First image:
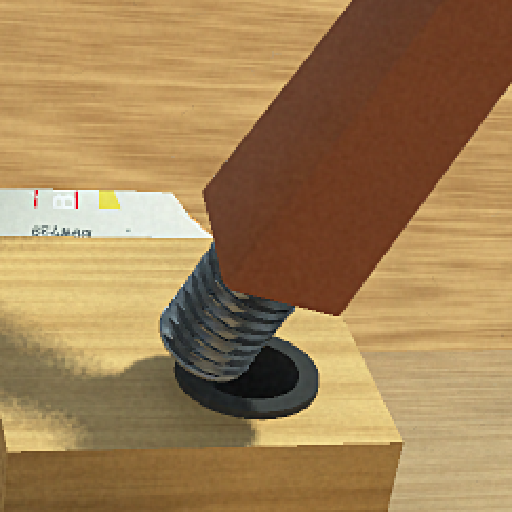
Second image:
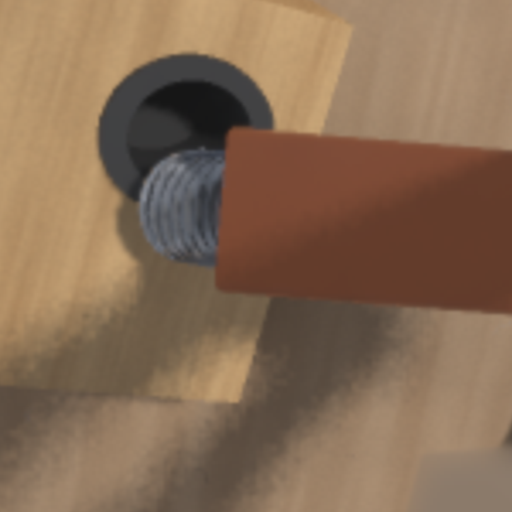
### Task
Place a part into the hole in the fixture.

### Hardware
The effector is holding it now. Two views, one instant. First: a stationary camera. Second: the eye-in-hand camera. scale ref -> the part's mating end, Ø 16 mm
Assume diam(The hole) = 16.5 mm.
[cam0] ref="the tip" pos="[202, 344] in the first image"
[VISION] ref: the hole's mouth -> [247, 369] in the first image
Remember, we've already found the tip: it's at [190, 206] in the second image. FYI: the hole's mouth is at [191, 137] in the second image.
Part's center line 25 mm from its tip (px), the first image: [283, 237]
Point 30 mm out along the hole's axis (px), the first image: [276, 200]
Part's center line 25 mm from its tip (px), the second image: [307, 215]
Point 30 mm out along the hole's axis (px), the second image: [255, 208]
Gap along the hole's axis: 5.2 mm
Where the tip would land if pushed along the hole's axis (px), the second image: [180, 194]
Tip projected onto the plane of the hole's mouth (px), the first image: [197, 372]

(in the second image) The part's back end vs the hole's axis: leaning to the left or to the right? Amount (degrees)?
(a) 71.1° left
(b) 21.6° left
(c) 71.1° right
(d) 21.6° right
d

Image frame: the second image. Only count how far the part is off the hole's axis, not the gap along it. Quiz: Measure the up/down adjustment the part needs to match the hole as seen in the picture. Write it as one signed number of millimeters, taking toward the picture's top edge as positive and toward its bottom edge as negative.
+7.8 mm

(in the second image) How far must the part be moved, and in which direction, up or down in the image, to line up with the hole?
7.8 mm up

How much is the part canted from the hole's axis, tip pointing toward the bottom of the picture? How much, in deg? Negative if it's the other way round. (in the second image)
+10.3

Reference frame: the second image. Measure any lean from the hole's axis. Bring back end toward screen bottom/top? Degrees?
Toward screen bottom, 10.3°
